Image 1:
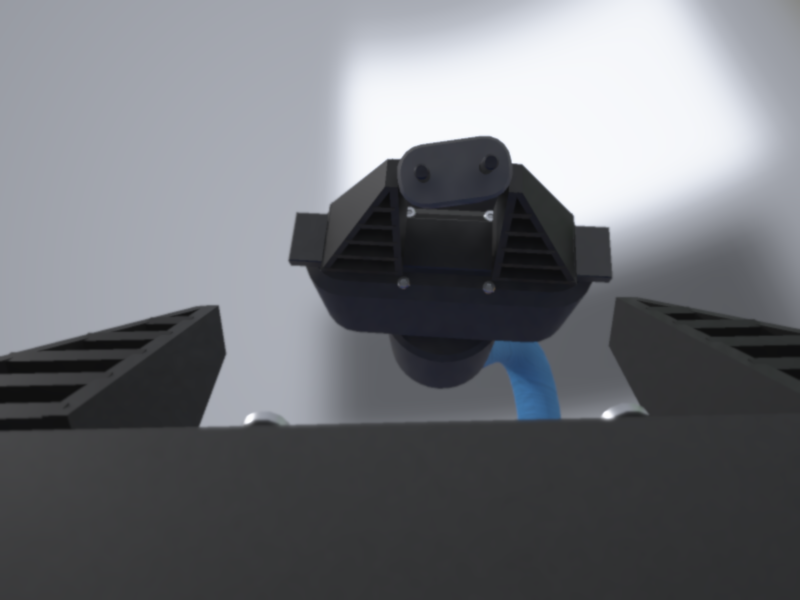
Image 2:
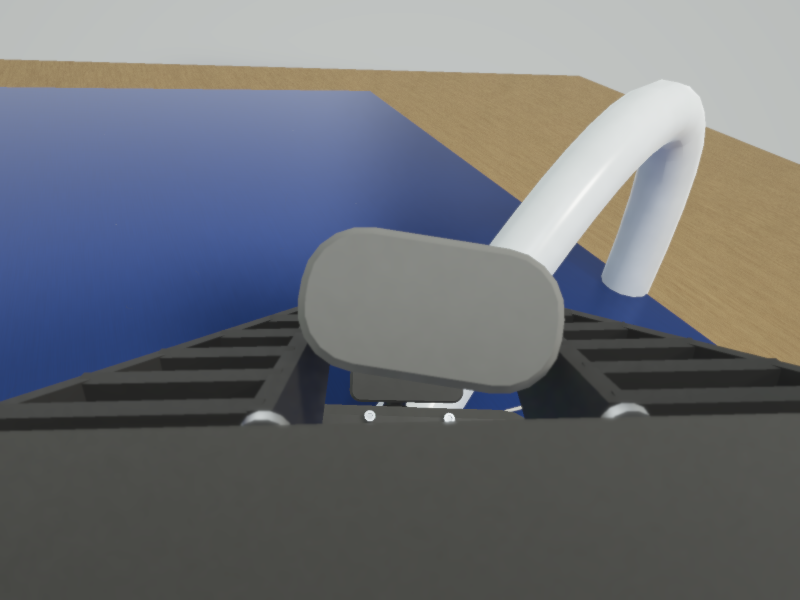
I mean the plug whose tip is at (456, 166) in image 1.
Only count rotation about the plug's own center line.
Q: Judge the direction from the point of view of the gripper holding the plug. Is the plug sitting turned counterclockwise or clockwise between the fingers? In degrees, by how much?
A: 10° clockwise
